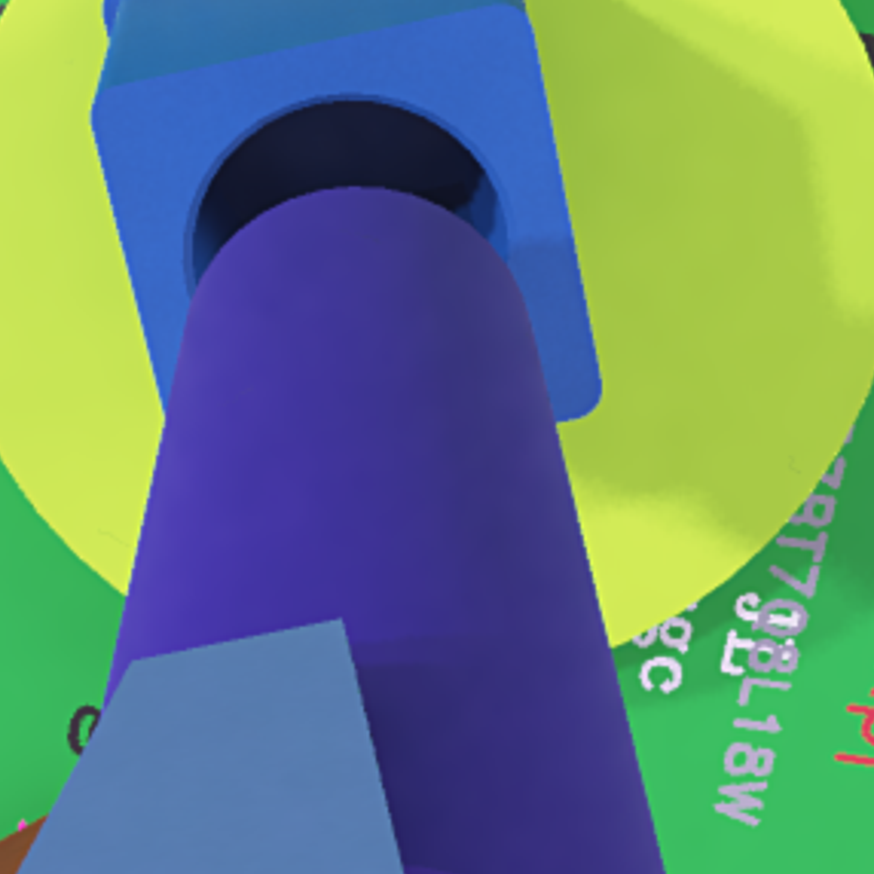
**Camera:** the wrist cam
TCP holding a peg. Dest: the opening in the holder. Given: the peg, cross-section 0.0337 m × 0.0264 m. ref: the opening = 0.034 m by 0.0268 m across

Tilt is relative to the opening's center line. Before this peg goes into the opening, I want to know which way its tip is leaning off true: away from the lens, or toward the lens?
Away from the lens
